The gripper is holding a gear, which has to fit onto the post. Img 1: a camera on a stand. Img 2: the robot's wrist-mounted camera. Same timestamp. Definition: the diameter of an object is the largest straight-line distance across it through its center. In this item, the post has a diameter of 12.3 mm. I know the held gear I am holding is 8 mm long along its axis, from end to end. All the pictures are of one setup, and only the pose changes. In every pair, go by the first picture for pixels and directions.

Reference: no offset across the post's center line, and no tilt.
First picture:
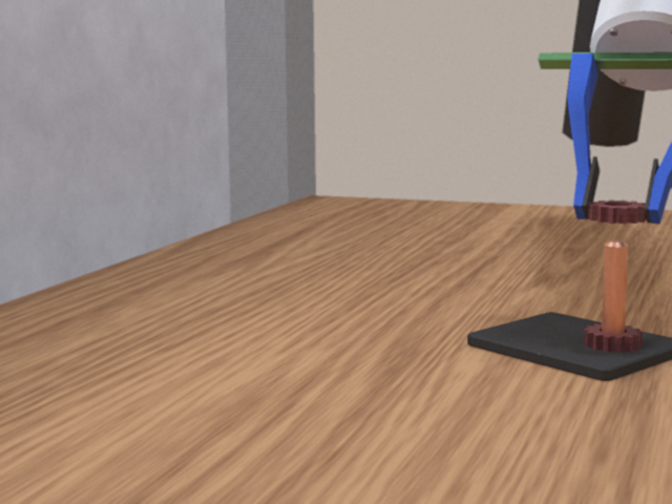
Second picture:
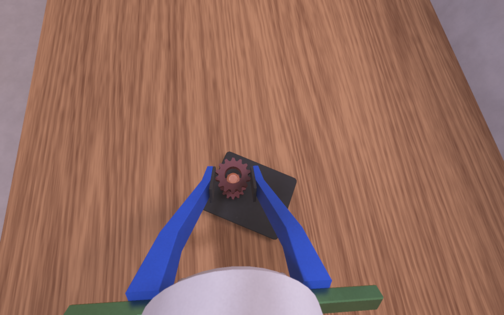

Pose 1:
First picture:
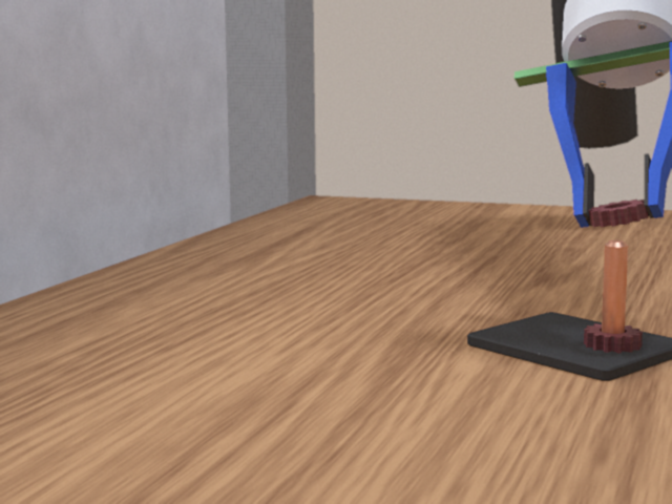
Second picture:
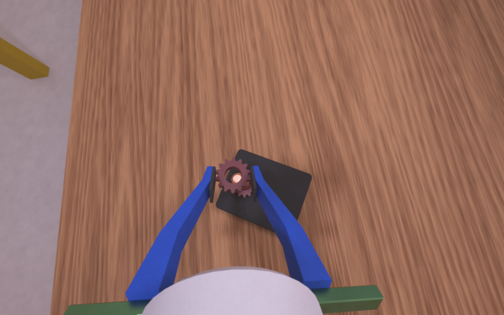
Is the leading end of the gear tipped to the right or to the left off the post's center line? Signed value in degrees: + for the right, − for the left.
11

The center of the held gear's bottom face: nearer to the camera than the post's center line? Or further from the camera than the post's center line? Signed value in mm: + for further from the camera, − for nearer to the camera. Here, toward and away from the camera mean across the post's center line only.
-1.1

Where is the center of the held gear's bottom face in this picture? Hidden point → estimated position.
[620, 220]

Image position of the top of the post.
[616, 241]

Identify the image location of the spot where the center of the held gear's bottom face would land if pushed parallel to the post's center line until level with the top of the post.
[619, 241]

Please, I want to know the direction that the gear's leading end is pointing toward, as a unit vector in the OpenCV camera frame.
[0.20, 0.97, 0.14]
